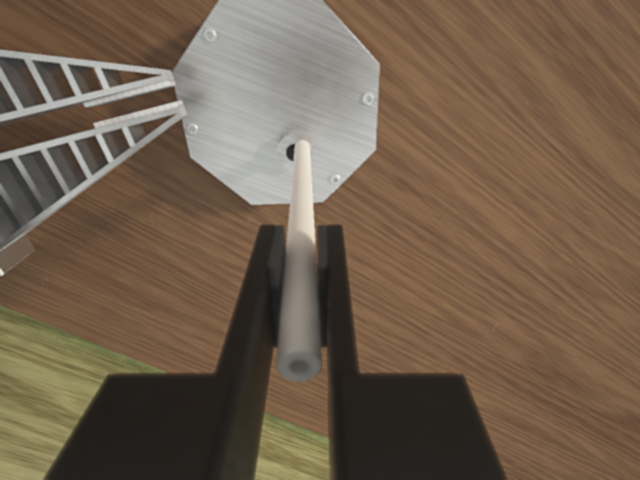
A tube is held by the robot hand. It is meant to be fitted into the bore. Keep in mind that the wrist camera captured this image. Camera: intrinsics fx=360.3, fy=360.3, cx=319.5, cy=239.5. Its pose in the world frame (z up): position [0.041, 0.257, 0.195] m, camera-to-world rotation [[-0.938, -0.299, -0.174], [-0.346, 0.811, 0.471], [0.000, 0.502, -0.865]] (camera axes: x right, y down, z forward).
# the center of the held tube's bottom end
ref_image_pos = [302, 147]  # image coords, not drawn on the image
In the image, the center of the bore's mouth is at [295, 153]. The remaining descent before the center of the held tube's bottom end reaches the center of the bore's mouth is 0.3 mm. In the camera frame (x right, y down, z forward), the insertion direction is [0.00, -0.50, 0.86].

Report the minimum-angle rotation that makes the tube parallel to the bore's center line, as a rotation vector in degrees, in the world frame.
[-2, 2, 0]
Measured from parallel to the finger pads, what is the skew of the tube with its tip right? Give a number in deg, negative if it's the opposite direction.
-2
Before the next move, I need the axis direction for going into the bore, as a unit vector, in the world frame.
[0.00, 0.00, -1.00]
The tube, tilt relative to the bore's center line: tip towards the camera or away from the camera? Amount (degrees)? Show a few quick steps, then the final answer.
Tip at [302, 147]
50 mm back along its center line: [301, 190]
If it were straight, that would be at [295, 193]
The difference has a component of 4.8 px towards the camera
At about 3.07 px/mm, that's 4.8 / 3.07 = 1.6 mm
Its back end leans asin(1.6 / 50) = 2° that way, so its tip points away from the camera
=> Away, 2 degrees
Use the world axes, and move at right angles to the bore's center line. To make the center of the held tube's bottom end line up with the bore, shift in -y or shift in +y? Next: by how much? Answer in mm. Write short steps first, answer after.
Move right ≈ -2.6 mm, along [-0.99, -0.15, 0.00]
Move away from the camera ≈ 3.0 mm, along [-0.15, 0.99, 0.00]
y: -2.6 × -0.15 + 3.0 × 0.99 = 3.4 mm
=> +y, 3.4 mm
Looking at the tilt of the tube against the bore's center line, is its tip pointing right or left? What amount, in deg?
Left, 2 degrees
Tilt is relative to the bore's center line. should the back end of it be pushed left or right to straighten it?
left
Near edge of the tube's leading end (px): [303, 140]
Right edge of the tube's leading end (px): [309, 148]
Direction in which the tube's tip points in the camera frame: [-0.04, -0.48, 0.88]
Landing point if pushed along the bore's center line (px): [302, 147]
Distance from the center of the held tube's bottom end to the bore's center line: 4.0 mm
